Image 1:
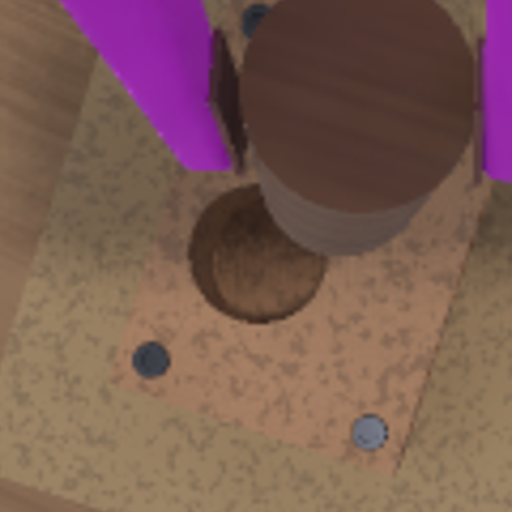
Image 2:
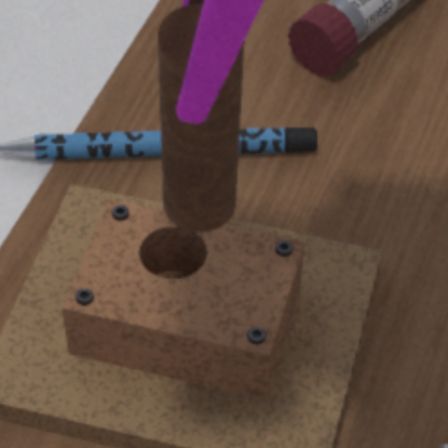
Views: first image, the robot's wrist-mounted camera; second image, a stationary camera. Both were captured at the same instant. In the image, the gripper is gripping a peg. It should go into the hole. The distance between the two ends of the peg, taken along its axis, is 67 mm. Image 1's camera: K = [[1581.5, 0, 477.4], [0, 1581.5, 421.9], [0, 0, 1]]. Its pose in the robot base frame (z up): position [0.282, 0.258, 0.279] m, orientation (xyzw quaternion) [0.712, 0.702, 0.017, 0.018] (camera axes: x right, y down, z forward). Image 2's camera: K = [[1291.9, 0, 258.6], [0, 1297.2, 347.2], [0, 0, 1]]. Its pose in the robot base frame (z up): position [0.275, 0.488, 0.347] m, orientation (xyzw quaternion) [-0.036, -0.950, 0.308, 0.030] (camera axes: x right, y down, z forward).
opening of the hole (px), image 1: (258, 254)
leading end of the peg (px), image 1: (341, 176)
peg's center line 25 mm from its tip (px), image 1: (347, 152)
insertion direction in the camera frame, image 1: [0.00, -0.05, 1.00]
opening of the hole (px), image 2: (173, 252)
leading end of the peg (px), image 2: (199, 202)
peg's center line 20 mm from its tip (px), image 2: (199, 157)
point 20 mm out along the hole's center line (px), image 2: (171, 209)
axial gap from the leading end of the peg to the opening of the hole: 41 mm
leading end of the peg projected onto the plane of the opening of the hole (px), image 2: (199, 292)
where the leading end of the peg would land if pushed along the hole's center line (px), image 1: (365, 204)

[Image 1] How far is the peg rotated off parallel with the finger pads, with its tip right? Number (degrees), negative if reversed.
-6

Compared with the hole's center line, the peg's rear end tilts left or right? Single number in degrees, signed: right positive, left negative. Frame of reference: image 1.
+6

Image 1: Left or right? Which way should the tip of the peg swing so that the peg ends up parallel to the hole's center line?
right

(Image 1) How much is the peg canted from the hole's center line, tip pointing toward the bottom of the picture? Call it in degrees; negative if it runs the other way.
0

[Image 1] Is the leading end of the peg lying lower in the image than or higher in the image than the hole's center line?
higher

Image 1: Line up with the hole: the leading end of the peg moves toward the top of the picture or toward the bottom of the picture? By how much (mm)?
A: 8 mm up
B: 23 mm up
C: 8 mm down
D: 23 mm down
C
